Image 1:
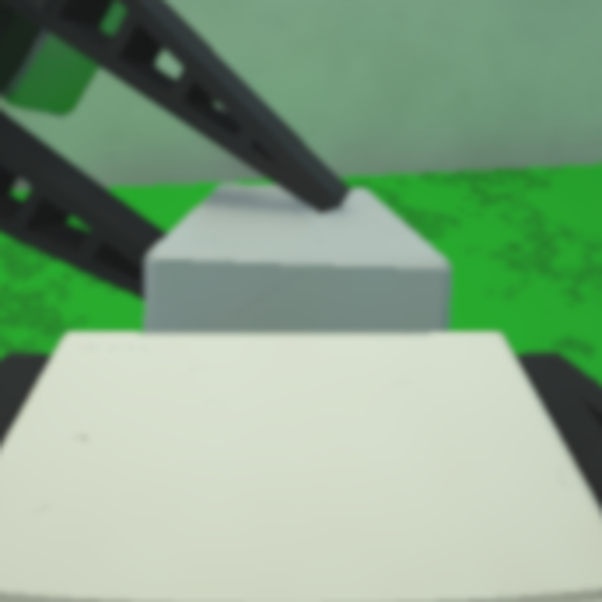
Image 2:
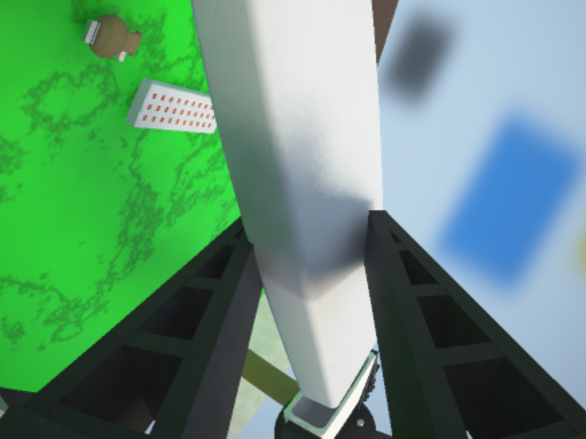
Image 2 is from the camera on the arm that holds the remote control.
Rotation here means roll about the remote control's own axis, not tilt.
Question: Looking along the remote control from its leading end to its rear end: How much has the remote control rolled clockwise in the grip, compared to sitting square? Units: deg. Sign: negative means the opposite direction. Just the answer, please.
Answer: -29

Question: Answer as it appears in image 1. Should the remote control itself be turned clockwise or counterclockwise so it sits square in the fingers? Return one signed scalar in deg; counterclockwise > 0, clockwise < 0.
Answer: -29

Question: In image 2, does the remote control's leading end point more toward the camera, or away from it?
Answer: away

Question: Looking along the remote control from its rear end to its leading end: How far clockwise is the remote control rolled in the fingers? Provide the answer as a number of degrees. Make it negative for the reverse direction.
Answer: 29
